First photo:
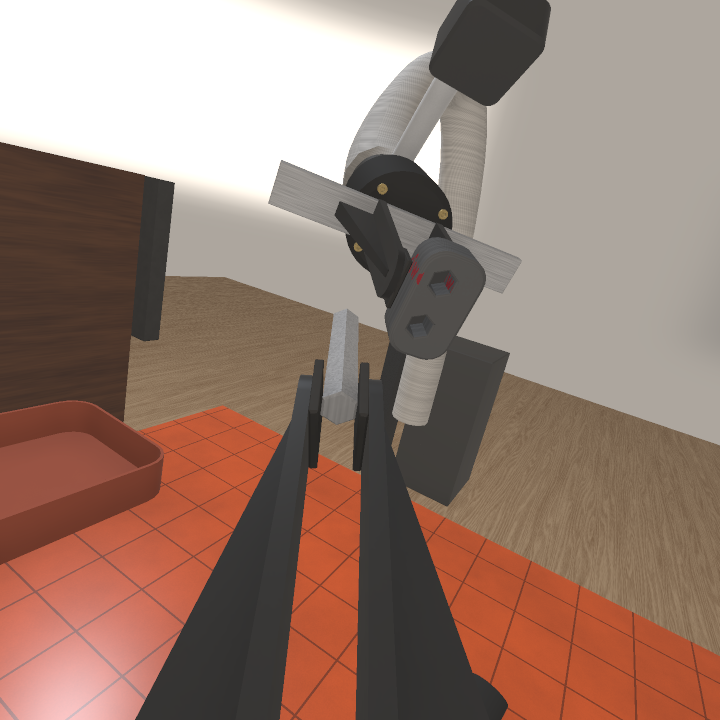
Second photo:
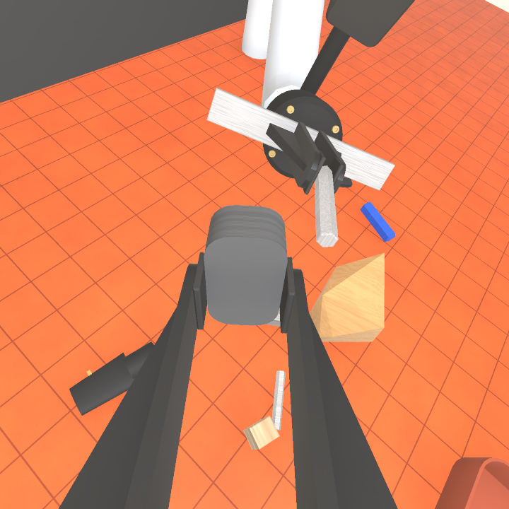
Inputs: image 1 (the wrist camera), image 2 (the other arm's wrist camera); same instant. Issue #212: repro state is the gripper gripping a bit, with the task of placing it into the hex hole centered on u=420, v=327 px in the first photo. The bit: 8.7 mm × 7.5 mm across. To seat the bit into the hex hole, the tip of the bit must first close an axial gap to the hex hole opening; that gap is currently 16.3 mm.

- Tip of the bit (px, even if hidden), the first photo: (345, 321)
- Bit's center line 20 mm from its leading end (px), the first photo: (343, 349)
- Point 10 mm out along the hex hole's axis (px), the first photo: (425, 341)
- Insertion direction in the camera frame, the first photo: [-0.06, -0.53, 0.84]
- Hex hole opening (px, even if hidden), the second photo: (252, 268)
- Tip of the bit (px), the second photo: (327, 241)
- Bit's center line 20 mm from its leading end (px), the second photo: (325, 209)
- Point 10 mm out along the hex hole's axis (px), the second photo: (253, 249)
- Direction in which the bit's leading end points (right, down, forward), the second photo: [-0.11, 0.73, -0.68]
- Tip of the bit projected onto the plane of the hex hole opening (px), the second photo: (333, 270)
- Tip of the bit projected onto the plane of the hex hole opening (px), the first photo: (343, 298)
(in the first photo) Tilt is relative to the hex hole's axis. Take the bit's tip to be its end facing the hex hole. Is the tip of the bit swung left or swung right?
It's swung right.
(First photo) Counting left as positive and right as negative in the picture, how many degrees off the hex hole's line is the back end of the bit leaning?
2°
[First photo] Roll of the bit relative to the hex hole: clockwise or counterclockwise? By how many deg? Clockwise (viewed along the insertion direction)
14° counterclockwise
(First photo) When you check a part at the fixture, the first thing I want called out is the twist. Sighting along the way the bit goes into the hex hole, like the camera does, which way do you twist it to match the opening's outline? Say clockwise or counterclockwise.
clockwise
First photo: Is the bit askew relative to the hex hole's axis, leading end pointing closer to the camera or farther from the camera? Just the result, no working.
Farther
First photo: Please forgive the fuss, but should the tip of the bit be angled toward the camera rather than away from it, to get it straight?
Yes
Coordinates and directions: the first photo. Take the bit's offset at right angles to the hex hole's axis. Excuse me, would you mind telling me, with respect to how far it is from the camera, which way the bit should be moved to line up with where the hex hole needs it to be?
Farther from the camera
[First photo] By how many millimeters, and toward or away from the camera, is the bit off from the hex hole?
17.7 mm toward the camera.
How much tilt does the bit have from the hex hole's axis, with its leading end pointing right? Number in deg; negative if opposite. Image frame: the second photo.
-6
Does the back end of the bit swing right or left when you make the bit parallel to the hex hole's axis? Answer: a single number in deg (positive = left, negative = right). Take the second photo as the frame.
6
